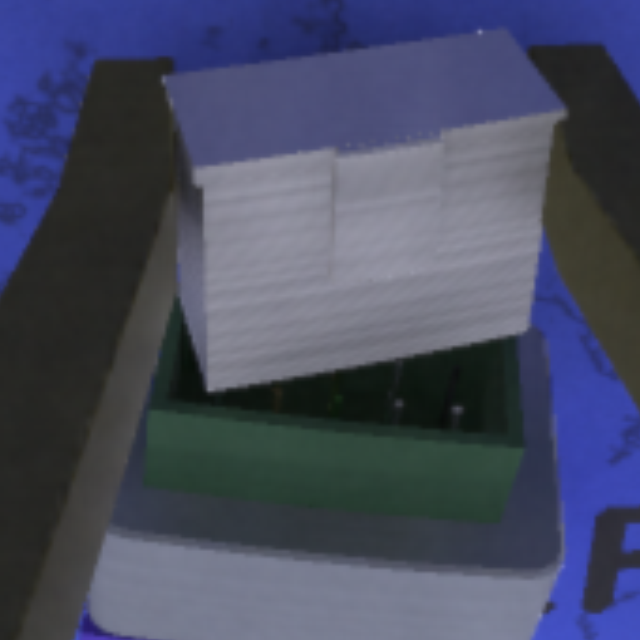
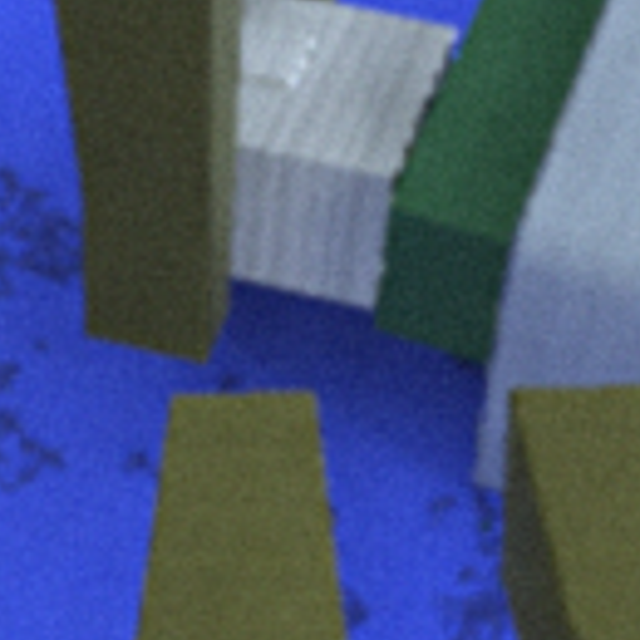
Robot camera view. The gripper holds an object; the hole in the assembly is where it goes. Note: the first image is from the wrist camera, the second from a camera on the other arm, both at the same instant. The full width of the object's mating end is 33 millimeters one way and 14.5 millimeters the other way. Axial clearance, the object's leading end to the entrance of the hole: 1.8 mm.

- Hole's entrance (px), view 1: (341, 366)
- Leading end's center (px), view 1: (351, 317)
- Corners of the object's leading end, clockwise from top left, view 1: (179, 298), (477, 247), (527, 333), (208, 393)
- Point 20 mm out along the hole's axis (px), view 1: (368, 217)
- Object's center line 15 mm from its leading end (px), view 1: (357, 204)
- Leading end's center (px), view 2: (419, 162)
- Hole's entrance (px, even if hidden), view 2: (439, 134)
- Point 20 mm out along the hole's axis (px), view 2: (247, 76)
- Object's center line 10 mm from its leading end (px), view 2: (321, 141)
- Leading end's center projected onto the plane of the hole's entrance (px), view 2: (436, 167)
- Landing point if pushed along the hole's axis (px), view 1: (349, 329)
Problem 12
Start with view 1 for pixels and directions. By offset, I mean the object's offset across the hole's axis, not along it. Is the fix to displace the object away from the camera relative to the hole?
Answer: No
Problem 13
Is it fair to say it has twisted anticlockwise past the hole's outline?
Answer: Yes
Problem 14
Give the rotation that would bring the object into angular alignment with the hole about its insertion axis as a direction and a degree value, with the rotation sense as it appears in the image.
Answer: clockwise 18.4 deg
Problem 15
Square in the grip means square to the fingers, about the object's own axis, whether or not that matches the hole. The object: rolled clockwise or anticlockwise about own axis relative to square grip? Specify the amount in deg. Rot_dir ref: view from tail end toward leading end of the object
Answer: 11.4° anticlockwise
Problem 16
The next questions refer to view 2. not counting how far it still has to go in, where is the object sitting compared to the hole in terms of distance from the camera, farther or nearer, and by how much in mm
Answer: farther, 4.4 mm
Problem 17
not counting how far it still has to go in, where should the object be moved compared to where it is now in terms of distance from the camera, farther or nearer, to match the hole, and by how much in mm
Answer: nearer, 4.4 mm
